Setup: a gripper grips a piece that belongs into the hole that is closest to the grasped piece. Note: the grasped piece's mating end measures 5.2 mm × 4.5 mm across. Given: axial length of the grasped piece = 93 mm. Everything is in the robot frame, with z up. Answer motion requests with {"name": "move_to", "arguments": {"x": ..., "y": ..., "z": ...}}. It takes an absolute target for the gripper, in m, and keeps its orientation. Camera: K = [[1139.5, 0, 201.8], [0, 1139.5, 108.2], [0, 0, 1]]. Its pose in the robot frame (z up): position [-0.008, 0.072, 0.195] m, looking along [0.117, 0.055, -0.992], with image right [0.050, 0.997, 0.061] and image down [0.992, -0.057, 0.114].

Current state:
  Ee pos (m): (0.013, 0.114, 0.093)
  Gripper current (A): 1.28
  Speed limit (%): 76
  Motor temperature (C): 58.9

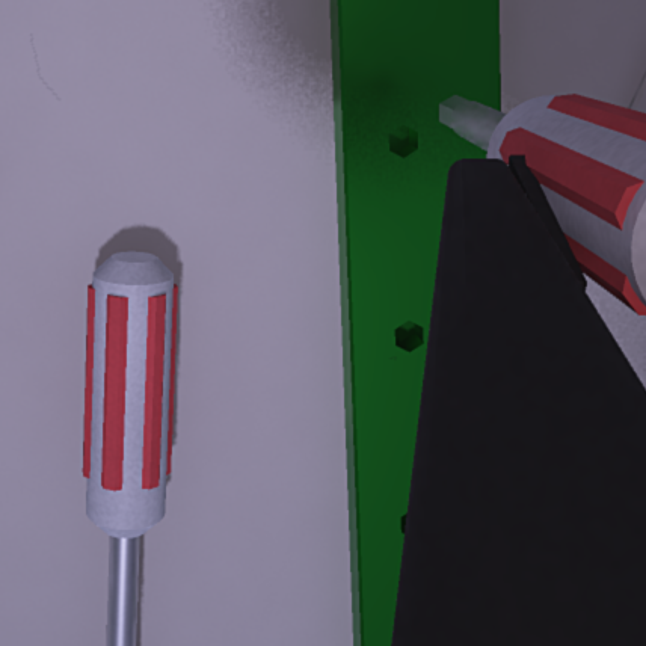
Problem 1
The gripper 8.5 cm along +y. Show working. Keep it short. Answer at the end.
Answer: Now at (0.013, 0.114, 0.093)
Move by (0.000, 0.085, 0.000)
x: 0.013 + 0.000 = 0.013
y: 0.114 + 0.085 = 0.199
z: 0.093 + 0.000 = 0.093
Answer: {"name": "move_to", "arguments": {"x": 0.013, "y": 0.199, "z": 0.093}}
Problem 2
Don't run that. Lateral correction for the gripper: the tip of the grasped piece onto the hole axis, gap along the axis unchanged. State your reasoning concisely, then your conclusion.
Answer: Now at (0.013, 0.114, 0.093)
Move by (0.007, -0.003, 0.000)
x: 0.013 + 0.007 = 0.020
y: 0.114 - 0.003 = 0.111
z: 0.093 + 0.000 = 0.093
Answer: {"name": "move_to", "arguments": {"x": 0.020, "y": 0.111, "z": 0.093}}
